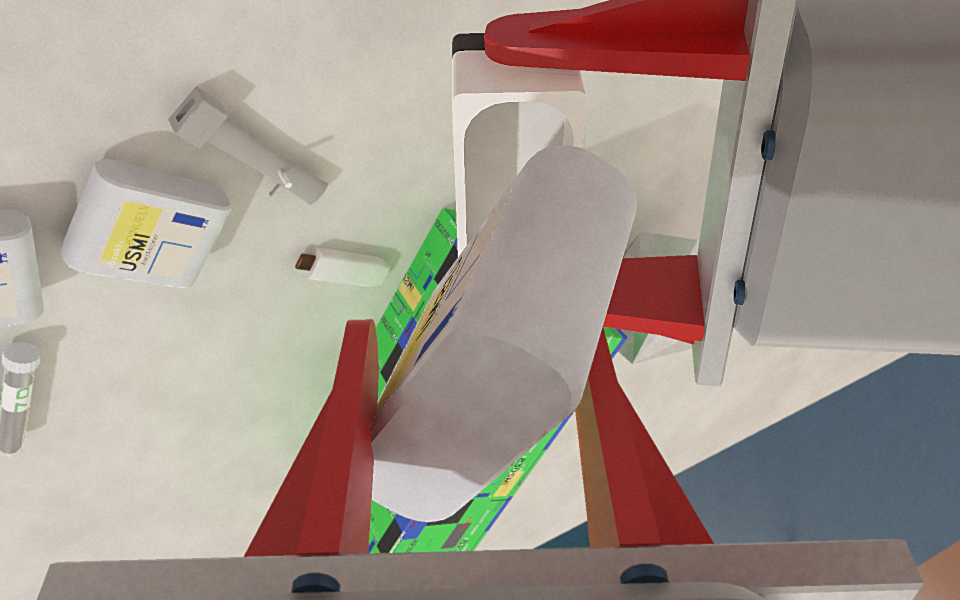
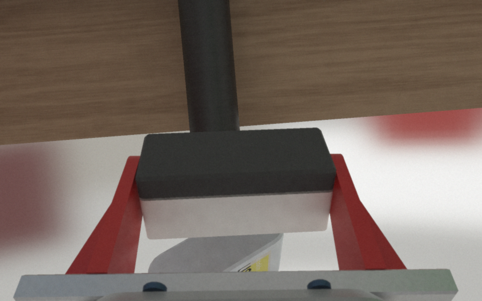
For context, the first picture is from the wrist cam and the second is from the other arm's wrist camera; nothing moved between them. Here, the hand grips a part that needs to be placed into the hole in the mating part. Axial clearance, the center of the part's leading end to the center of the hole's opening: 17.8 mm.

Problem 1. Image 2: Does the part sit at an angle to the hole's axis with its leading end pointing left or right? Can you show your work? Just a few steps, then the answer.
Leading end at (217, 247)
20 mm back along its center line: (221, 267)
If it were straight, that would be at (219, 283)
The difference has a component of 2.0 px right
At about 2.6 px/mm, that's 2.0 / 2.6 = 0.8 mm
Its tail end leans asin(0.8 / 20) = 2° that way, so its leading end points left
Answer: Left

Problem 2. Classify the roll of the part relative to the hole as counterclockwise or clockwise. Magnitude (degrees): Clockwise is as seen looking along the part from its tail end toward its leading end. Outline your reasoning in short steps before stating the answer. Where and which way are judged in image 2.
Across its leading end, its midline runs from (154, 285) to (275, 213)
Matched to the hole, that would run from (147, 252) to (287, 242)
So it's rolled about 28° clockwise
Answer: Clockwise, 28 degrees

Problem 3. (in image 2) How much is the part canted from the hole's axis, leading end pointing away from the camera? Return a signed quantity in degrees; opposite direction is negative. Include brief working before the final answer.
Leading end at (217, 247)
20 mm back along its center line: (221, 267)
If it were straight, that would be at (219, 283)
The difference has a component of 13.8 px farther from the camera
At about 2.13 px/mm, that's 13.8 / 2.13 = 6.5 mm
Its tail end leans asin(6.5 / 20) = 19° that way, so its leading end points closer to the camera
Answer: -19

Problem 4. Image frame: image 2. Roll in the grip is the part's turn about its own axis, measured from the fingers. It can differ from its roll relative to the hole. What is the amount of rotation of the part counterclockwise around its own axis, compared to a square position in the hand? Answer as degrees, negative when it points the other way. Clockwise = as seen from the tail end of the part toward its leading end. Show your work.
Across its leading end, its midline runs from (154, 285) to (275, 213)
Square in the fingers, that would run from (147, 253) to (287, 241)
So it's rolled about 28° clockwise
Answer: -28

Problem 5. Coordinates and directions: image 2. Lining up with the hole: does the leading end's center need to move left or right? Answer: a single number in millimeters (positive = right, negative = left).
+6.8

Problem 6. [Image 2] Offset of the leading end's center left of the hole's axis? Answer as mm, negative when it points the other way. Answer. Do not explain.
+6.8
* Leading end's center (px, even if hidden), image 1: (524, 256)
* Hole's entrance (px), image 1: (516, 224)
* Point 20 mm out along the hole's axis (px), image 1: (523, 294)
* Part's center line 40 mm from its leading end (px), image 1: (447, 441)
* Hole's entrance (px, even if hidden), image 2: (236, 209)
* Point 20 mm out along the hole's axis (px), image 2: (237, 250)
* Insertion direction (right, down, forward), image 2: [-0.01, -0.81, -0.59]
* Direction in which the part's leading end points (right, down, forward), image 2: [-0.03, -0.57, -0.82]
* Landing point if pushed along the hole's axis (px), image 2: (215, 210)
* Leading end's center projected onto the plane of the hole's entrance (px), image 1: (518, 195)
